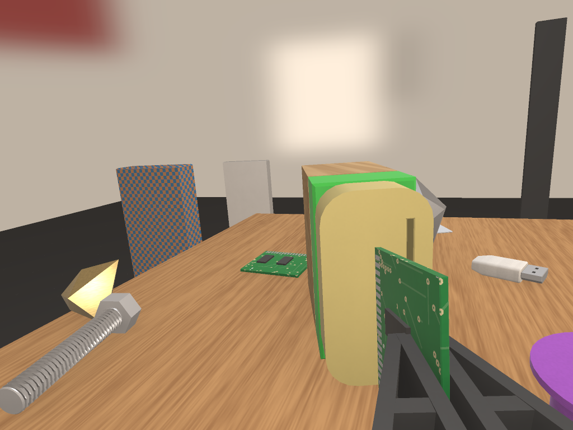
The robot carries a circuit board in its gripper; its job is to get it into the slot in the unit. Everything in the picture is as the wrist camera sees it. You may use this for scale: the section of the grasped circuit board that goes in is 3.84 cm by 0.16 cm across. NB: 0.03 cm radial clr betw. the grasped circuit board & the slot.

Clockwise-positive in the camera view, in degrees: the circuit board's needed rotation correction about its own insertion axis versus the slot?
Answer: -2°
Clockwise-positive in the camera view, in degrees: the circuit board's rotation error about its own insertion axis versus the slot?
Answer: 2°
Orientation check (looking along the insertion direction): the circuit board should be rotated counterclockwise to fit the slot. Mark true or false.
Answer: True
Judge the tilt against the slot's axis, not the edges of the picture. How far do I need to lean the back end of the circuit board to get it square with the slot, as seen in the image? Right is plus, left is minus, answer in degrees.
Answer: -3°
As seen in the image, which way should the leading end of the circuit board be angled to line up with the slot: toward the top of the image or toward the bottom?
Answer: top
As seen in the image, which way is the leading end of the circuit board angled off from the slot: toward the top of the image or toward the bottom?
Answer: bottom
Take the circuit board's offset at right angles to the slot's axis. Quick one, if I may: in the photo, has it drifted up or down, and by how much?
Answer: Down, 4.5 mm
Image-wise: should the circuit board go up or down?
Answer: Up
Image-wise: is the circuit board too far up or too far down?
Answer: Too far down
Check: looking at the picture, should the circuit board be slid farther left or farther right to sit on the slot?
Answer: Farther right
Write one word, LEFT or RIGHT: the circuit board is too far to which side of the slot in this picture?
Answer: LEFT
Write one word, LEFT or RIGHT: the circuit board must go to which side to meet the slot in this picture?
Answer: RIGHT
